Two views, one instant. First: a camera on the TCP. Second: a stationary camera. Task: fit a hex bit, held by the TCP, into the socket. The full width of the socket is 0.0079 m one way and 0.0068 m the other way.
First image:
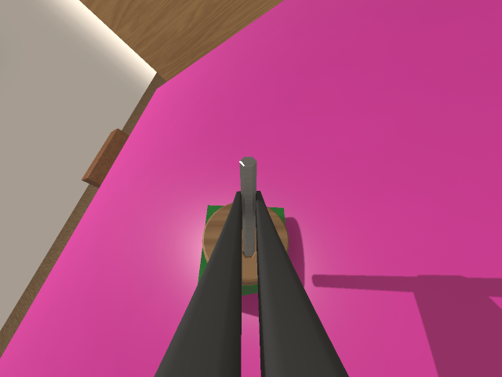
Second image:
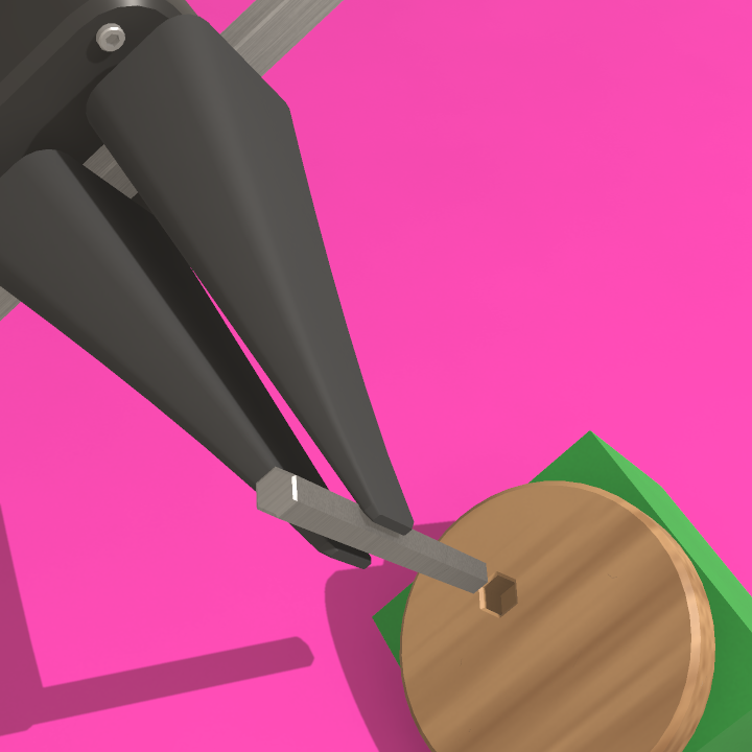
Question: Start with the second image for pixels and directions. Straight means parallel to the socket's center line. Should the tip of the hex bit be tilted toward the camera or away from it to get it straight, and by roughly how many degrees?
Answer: Toward the camera, 8°
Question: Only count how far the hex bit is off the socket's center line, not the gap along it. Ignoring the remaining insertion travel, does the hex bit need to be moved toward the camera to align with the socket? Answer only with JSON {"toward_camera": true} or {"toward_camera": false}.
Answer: {"toward_camera": true}
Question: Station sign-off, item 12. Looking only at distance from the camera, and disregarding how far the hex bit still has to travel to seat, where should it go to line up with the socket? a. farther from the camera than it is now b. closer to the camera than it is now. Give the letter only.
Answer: b
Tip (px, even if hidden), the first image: (249, 252)
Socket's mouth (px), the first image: (248, 252)
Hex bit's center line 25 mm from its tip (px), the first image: (249, 230)
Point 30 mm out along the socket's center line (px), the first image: (251, 232)
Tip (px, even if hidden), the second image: (472, 575)
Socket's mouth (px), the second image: (498, 594)
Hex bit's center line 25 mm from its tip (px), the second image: (421, 553)
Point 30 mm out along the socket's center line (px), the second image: (421, 562)
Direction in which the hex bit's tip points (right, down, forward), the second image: [0.42, 0.30, 0.86]
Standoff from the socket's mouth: 7.8 mm
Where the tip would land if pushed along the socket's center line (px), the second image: (490, 583)
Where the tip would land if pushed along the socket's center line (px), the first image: (248, 256)
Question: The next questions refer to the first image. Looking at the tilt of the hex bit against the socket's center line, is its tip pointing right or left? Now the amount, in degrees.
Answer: Right, 5°
